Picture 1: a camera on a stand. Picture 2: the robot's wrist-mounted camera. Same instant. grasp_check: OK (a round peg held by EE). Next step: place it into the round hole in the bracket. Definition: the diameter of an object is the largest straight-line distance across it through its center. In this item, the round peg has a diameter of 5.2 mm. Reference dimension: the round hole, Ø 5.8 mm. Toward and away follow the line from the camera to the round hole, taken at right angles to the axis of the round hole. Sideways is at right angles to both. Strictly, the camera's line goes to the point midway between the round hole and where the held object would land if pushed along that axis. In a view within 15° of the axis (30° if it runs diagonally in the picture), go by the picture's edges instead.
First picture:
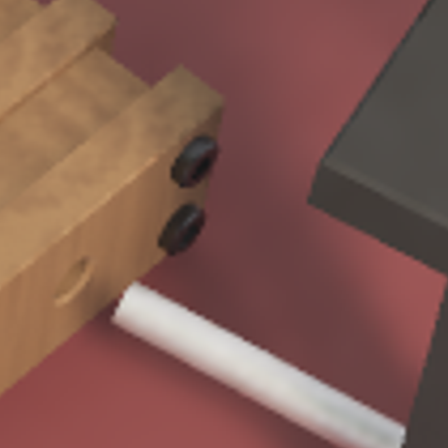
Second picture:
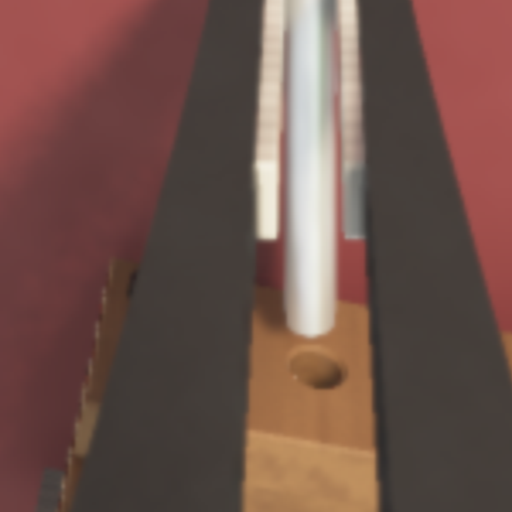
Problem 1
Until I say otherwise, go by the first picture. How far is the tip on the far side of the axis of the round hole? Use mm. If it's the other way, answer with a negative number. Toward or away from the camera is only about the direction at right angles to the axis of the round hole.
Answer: +1.3

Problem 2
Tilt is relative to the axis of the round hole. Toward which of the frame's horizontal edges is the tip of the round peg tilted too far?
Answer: Toward the bottom edge

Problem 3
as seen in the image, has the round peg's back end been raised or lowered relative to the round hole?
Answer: it's been raised.

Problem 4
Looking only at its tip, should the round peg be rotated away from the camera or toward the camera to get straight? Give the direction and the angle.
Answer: Away from the camera, 9°

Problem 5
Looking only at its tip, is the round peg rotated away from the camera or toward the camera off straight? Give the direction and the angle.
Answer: Toward the camera, 9°
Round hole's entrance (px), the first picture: (74, 280)
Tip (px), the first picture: (124, 302)
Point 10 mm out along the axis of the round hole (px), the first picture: (142, 335)
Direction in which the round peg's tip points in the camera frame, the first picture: [-0.83, -0.45, 0.33]
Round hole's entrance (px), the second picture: (316, 366)
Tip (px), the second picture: (310, 320)
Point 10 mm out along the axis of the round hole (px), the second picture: (338, 294)
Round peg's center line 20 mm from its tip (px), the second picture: (310, 157)
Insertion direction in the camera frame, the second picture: [-0.23, 0.87, 0.44]
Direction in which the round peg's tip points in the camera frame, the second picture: [0.00, 0.91, 0.41]
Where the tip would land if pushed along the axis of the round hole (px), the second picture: (298, 361)
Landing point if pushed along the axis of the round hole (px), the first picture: (86, 272)
